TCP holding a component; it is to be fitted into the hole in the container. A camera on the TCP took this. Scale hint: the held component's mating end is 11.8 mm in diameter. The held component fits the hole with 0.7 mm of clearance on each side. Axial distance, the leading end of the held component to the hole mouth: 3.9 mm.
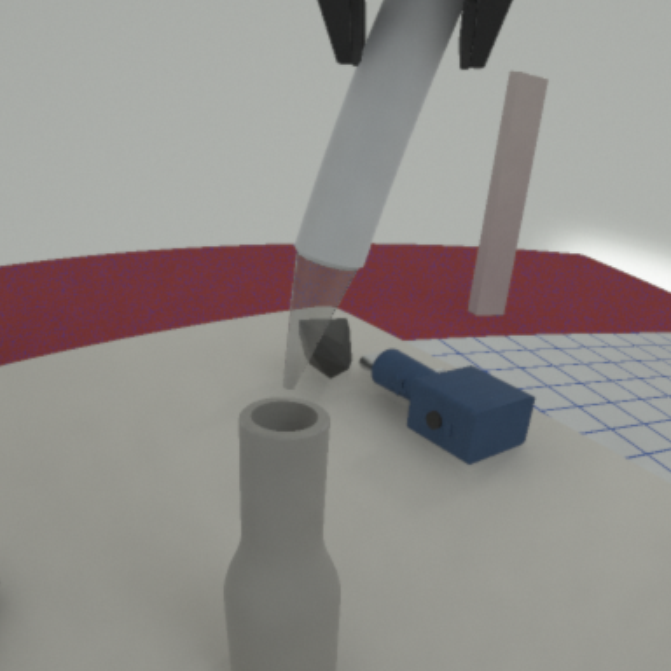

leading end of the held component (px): [288, 387]
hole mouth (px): [284, 415]
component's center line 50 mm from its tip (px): [368, 142]
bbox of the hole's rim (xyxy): [251, 401, 318, 431]
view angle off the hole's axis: 63°
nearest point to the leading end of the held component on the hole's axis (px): [285, 397]
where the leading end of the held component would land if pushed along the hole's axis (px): [287, 404]
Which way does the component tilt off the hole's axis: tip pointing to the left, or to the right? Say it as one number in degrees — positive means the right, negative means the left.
-12
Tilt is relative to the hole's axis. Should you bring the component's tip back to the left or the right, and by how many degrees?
The right, 12°
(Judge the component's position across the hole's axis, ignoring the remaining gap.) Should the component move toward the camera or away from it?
toward
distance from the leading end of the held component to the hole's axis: 5.0 mm
